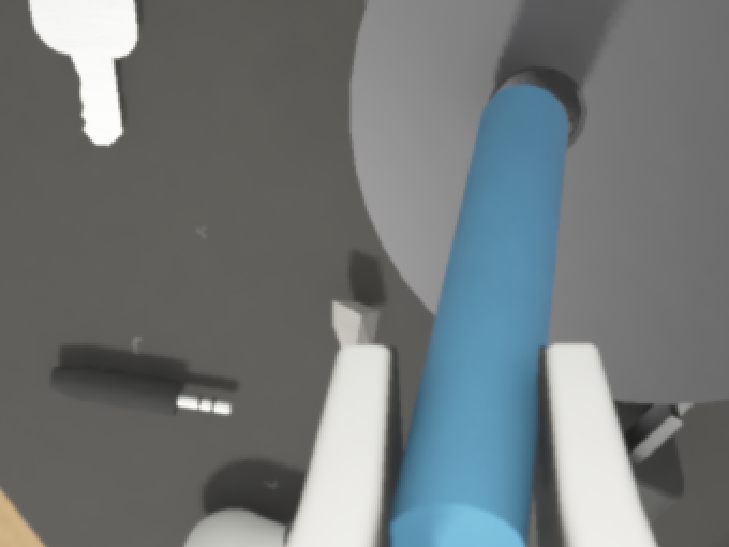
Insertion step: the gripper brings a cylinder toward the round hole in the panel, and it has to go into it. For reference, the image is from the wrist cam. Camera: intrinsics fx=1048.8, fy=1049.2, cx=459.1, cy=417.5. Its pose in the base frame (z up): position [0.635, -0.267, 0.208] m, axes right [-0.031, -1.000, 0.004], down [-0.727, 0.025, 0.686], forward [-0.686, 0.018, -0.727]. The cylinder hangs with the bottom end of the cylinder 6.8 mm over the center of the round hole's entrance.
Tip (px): (524, 126)
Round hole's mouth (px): (535, 115)
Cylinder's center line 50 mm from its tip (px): (494, 310)
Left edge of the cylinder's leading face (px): (480, 130)
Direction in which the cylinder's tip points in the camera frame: [0.12, -0.68, 0.72]
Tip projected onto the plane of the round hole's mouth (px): (522, 107)
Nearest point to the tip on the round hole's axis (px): (538, 134)
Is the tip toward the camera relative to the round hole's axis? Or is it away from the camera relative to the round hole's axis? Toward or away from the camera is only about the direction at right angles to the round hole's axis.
Toward
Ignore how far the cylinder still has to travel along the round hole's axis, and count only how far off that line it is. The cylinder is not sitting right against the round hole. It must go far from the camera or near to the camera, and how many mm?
Far from the camera, by 1.8 mm.
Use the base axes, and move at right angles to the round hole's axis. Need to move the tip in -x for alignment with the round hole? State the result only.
Yes
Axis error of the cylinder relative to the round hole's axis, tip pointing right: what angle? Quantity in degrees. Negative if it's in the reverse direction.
7
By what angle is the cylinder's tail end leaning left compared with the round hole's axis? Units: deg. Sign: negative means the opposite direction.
7
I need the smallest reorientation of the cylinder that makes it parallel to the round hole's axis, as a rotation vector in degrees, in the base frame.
[7, 0, 0]
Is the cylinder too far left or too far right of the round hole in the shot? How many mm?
Left, 2.1 mm
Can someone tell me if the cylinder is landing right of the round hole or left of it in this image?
It's landing left of it.
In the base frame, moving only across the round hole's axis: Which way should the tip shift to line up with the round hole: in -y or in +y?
-y
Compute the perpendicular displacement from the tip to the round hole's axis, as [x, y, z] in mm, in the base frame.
[-1.5, -2.3, 0.0]
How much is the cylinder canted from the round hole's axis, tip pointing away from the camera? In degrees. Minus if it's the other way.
1
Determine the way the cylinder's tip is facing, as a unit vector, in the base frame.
[-0.01, -0.13, -0.99]
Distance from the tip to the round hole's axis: 2.8 mm
